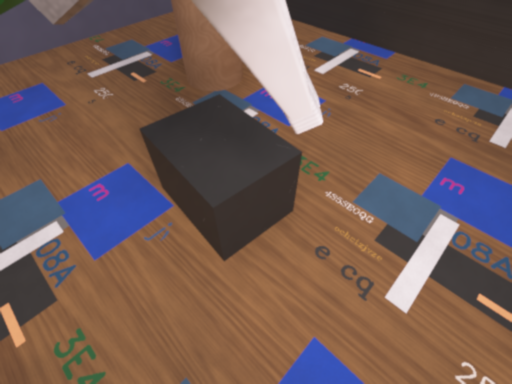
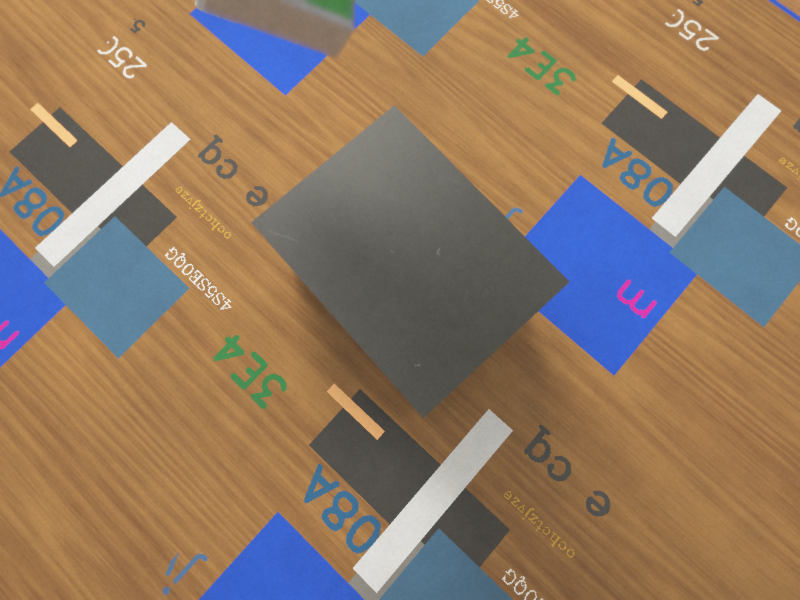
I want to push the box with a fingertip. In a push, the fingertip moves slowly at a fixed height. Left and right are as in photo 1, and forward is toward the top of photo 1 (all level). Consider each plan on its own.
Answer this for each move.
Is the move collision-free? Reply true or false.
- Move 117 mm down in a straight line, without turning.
false
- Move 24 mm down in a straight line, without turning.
true
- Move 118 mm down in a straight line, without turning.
false
